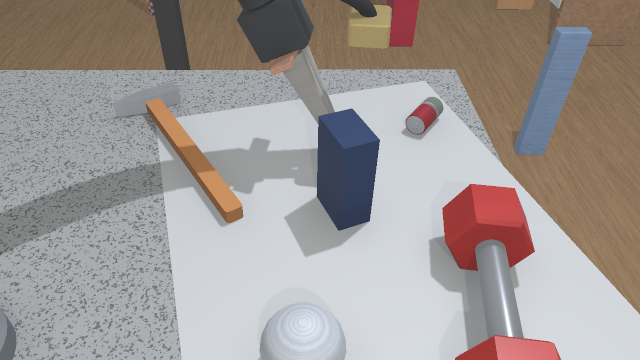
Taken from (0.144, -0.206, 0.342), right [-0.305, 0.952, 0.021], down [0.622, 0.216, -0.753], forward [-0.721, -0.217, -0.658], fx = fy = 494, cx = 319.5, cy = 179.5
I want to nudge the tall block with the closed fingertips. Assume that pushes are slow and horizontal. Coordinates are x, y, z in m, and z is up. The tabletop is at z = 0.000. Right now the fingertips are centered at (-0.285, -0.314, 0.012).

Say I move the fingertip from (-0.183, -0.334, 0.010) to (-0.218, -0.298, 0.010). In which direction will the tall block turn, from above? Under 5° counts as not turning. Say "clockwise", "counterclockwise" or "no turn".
clockwise
